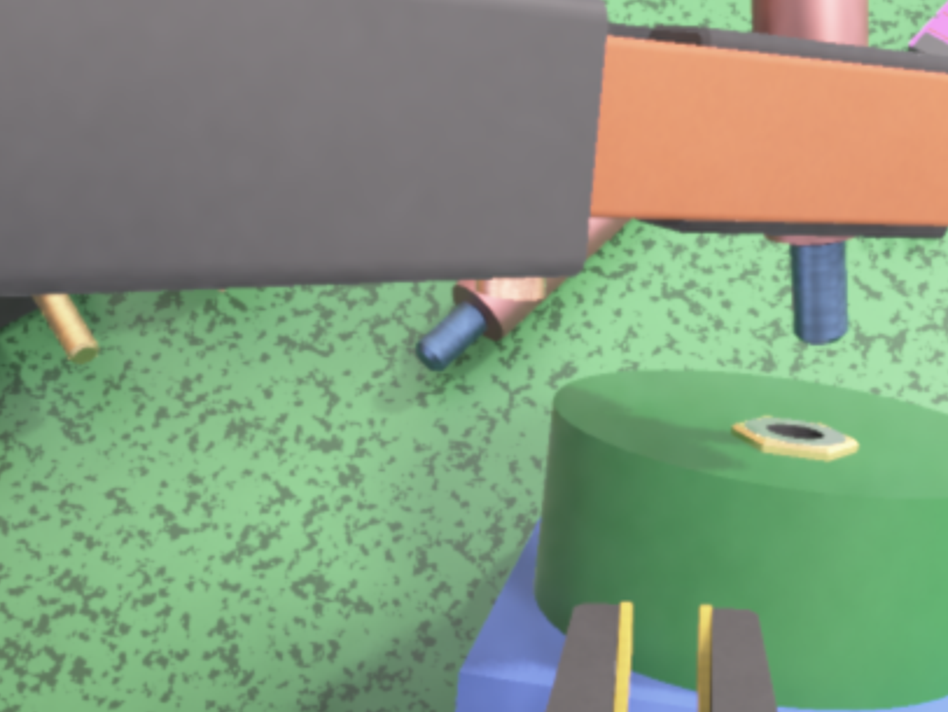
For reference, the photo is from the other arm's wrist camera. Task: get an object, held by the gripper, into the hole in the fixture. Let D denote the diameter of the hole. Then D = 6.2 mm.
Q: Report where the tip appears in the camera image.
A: (821, 339)

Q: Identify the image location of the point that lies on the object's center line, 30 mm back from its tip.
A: (809, 23)

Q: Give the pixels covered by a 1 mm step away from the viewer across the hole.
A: 2.2

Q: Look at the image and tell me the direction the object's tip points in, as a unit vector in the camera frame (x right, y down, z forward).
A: [0.10, 0.89, 0.44]

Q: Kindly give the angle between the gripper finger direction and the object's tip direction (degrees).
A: 77 degrees

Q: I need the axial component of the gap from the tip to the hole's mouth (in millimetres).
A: 10.3 mm

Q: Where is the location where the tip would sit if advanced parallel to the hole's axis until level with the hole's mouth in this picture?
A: (804, 437)

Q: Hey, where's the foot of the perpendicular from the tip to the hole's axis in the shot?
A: (811, 334)

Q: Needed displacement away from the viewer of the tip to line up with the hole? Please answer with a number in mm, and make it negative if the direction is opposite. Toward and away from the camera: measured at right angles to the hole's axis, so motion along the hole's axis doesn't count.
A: 1.8

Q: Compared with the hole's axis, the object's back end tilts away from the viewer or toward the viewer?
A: toward

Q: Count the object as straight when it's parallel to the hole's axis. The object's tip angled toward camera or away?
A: away

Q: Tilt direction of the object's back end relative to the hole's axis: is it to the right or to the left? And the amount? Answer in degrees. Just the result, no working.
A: left, 11 degrees
